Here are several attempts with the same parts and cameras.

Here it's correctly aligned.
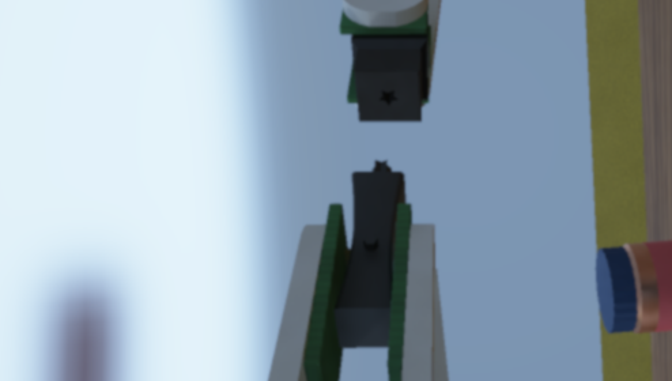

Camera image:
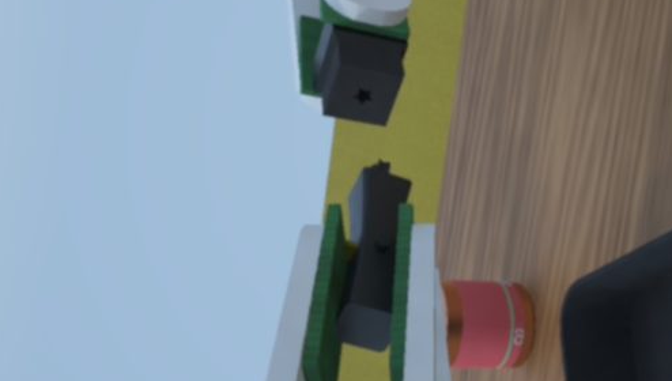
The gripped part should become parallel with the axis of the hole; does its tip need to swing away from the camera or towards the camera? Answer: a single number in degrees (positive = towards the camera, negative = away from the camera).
0

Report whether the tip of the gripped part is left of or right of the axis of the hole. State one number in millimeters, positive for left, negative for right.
-2.1

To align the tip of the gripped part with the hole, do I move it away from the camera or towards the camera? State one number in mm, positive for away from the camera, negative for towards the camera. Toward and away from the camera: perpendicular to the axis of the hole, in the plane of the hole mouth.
-4.8

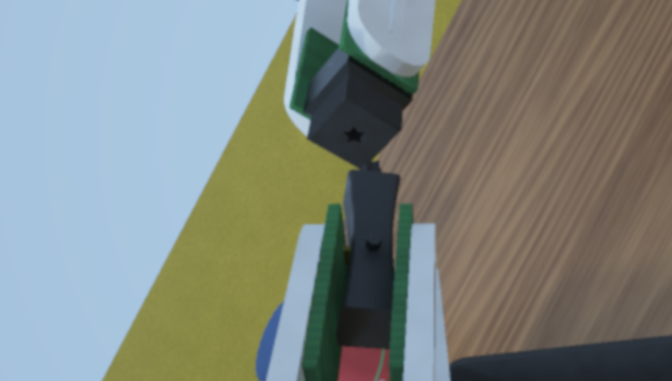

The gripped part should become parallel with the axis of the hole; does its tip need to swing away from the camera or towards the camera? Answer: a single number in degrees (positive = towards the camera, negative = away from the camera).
-1

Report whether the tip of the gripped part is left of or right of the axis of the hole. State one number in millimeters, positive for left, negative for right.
-4.4

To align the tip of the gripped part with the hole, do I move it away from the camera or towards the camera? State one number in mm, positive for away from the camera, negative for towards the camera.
0.8
